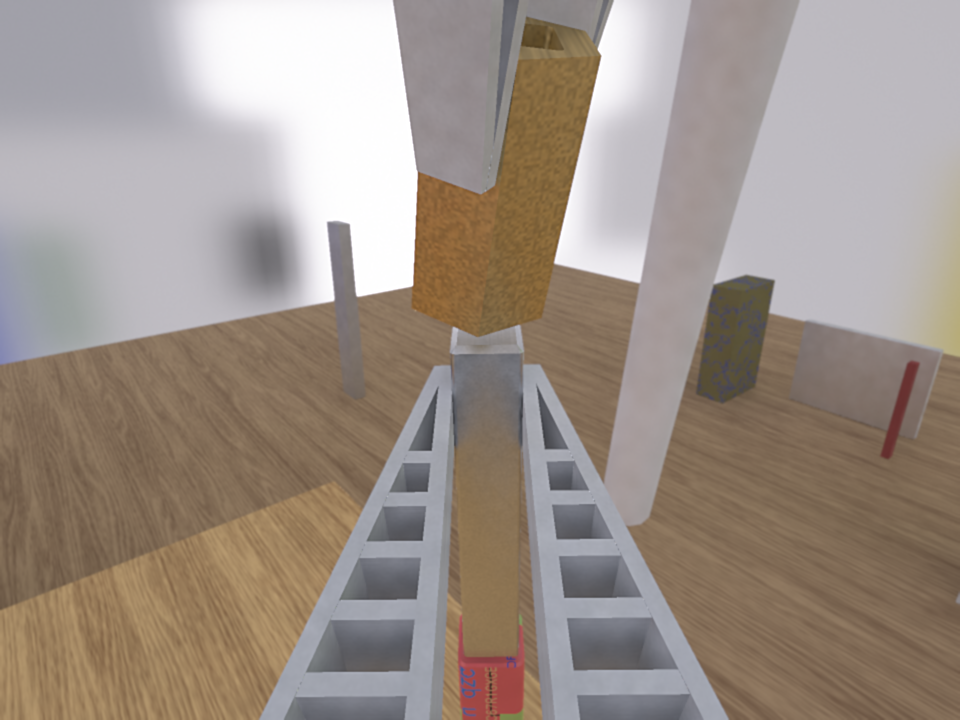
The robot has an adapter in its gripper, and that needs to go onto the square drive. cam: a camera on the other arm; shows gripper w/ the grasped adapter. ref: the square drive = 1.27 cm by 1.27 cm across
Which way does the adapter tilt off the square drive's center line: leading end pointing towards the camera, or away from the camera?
away
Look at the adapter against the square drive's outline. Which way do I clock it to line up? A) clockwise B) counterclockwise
A
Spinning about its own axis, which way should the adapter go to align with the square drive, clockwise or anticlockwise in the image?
It should go clockwise.
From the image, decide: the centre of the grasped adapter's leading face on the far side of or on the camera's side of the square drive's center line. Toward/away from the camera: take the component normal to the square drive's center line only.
far side
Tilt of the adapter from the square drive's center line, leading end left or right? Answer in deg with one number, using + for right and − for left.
-7
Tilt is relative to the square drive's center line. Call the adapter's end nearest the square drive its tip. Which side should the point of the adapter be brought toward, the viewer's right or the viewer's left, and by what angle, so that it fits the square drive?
The viewer's right, 7°
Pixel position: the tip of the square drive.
[486, 332]
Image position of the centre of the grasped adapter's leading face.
[476, 292]
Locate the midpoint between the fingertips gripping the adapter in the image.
[501, 149]
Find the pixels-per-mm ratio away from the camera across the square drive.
2.2
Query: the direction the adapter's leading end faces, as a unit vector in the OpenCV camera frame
[-0.11, 0.74, 0.66]
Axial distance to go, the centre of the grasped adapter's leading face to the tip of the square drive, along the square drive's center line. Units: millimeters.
6.1 mm
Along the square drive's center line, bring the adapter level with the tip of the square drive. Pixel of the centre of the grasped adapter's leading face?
[476, 323]
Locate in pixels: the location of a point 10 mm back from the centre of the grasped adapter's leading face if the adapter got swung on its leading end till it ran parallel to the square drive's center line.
[475, 238]
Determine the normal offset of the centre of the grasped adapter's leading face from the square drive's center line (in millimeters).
4.5 mm
